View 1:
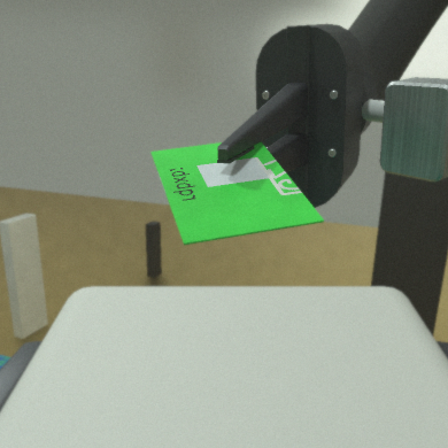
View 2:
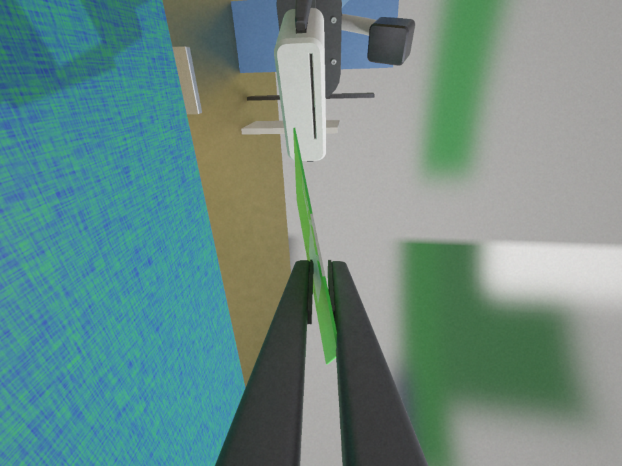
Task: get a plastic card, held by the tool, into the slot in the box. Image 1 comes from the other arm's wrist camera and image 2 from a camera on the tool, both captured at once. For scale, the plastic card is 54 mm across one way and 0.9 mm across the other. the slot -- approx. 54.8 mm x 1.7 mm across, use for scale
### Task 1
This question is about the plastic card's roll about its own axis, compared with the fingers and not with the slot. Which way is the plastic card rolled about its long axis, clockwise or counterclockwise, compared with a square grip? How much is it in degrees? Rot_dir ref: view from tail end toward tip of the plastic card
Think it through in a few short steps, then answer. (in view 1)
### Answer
Across its tip, its midline runs from (187, 243) to (320, 222)
Square in the fingers, that would run from (187, 242) to (320, 223)
So it's rolled about 1° clockwise
So: clockwise, 1 degree

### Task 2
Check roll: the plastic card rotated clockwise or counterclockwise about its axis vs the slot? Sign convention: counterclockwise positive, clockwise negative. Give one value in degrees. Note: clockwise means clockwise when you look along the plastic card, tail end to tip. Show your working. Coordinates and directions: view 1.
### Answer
Across its tip, its midline runs from (187, 243) to (320, 222)
Matched to the slot, that would run from (187, 240) to (320, 225)
So it's rolled about 3° clockwise
So: -3

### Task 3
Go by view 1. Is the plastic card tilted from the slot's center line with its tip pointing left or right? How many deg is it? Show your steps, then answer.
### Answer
Tip at (255, 232)
50 mm back along its center line: (223, 175)
If it were straight, that would be at (251, 194)
The difference has a component of 25.1 px left
At about 2.24 px/mm, that's 25.1 / 2.24 = 11.2 mm
Its tail end leans asin(11.2 / 50) = 13° that way, so its tip points right
So: right, 13 degrees

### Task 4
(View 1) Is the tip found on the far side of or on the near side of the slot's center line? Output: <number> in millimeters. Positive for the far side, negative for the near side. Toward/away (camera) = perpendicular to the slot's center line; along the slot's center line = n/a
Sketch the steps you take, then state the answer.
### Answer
View 1: tip at (255, 232), slot at (263, 311)
View 2: tip at (295, 169), slot at (313, 100)
Let g be the gap along the axis, d the offset away from view 1's camera, and s the offset to the right in view 1
s ≈ 0.5 mm
In view 1 it looks 29.0 mm out along the axis: 0.48 g - 0.88 d = 29.0
In view 2 it looks -6.6 mm across the axis (right is positive): -1.0 d + 0.04 s = -6.6
Solving: g = 72.6 mm, d = 6.6 mm
So: +6.6

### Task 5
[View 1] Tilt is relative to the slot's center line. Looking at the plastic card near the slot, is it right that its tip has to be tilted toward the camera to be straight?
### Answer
Yes

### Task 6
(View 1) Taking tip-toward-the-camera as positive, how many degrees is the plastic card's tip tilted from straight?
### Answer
-13 degrees

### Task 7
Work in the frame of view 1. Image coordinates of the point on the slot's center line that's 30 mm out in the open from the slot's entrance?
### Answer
(257, 261)

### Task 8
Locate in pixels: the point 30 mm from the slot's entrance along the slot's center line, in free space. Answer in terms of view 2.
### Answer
(311, 125)

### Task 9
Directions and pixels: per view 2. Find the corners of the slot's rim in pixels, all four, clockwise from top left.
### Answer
(309, 55), (312, 54), (316, 137), (313, 138)

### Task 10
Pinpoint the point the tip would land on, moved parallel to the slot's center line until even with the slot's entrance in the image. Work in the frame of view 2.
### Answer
(302, 99)

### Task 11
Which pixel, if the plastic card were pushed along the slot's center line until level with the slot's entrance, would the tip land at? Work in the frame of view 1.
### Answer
(268, 334)

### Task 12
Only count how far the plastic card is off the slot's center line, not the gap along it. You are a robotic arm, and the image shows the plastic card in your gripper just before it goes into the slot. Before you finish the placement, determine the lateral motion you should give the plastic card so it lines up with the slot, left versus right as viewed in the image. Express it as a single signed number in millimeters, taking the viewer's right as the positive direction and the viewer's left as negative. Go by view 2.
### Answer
+6.6 mm
